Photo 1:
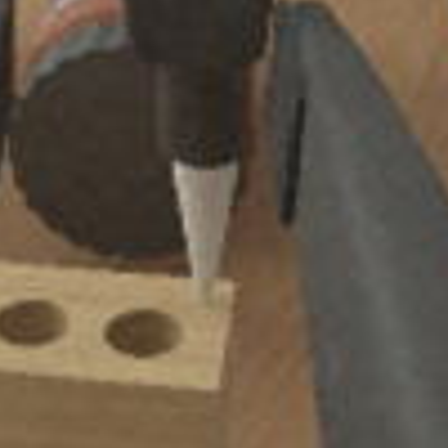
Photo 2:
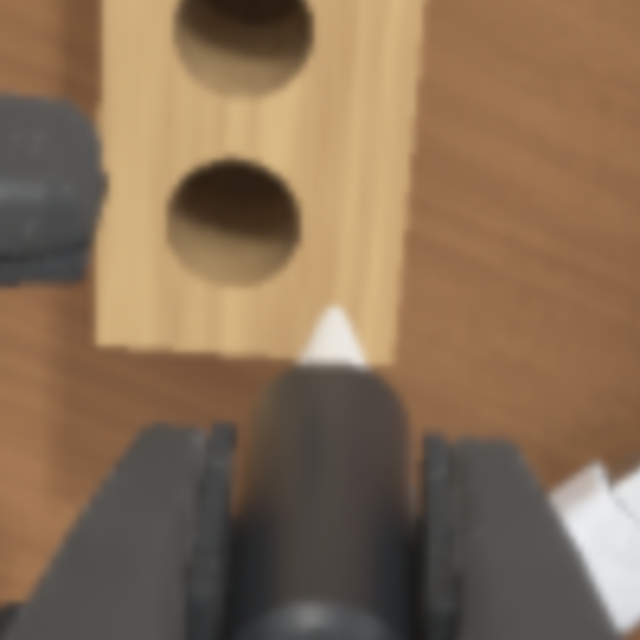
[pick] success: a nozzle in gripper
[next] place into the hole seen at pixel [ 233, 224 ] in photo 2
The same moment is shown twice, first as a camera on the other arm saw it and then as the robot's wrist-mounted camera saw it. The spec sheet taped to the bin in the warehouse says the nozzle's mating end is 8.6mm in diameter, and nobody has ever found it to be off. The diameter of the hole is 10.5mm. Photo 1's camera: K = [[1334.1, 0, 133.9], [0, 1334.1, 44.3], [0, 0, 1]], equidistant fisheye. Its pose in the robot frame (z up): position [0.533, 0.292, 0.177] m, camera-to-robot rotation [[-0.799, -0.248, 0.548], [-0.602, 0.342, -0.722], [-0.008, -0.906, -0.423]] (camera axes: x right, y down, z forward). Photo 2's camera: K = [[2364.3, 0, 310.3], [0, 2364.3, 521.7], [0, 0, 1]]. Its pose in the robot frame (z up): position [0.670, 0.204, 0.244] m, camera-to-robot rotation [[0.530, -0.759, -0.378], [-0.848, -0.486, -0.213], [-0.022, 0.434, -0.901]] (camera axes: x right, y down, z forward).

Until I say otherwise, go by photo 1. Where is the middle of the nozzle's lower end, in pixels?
(204, 299)

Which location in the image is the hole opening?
(143, 332)

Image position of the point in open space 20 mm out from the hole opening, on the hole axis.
(143, 202)

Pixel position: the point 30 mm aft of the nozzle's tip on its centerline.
(206, 100)

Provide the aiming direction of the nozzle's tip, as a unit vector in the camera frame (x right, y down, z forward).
[0.02, 0.91, 0.42]

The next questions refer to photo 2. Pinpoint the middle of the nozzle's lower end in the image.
(333, 318)

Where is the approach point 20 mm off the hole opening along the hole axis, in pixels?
(218, 317)

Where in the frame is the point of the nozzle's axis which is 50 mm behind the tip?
(321, 612)

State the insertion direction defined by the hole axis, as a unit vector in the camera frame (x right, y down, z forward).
[0.02, -0.43, 0.90]

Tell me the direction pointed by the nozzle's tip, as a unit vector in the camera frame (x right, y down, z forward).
[0.02, -0.42, 0.91]

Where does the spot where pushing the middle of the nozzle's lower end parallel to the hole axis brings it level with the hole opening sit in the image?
(333, 317)

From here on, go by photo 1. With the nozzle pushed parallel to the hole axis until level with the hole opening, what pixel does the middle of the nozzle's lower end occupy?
(204, 300)

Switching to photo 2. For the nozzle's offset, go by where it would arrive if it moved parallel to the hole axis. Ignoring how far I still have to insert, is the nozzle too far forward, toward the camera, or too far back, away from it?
It's too far back.

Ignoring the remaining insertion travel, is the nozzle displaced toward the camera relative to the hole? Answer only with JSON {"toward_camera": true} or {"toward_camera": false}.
{"toward_camera": false}
